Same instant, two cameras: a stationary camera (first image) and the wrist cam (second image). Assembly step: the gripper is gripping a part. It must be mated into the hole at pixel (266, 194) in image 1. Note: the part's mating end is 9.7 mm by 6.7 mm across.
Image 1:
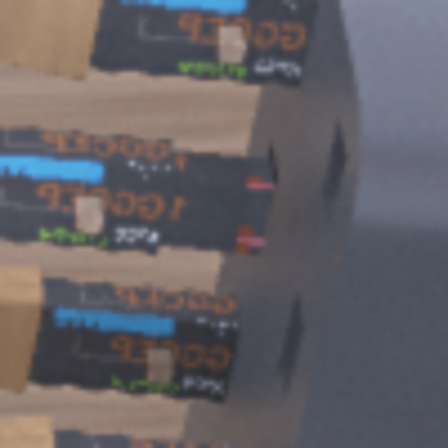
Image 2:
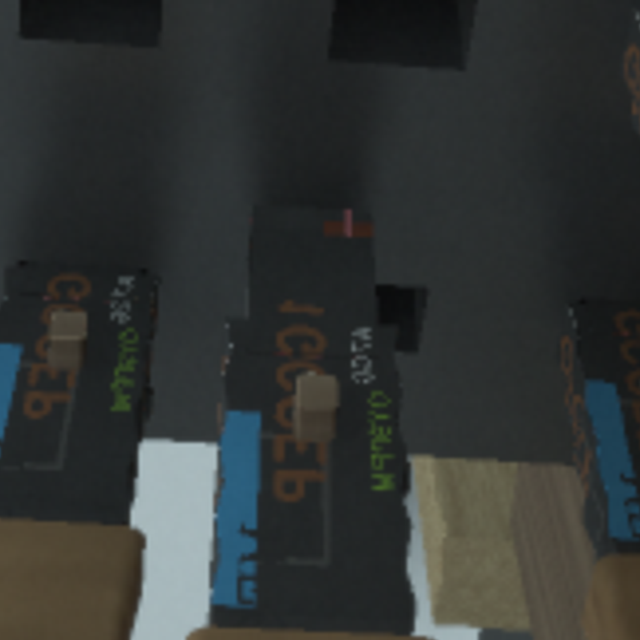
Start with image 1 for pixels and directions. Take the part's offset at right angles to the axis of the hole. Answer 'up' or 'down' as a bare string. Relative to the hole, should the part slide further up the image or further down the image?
up

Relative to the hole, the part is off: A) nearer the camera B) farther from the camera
A

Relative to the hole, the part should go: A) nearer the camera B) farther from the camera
B
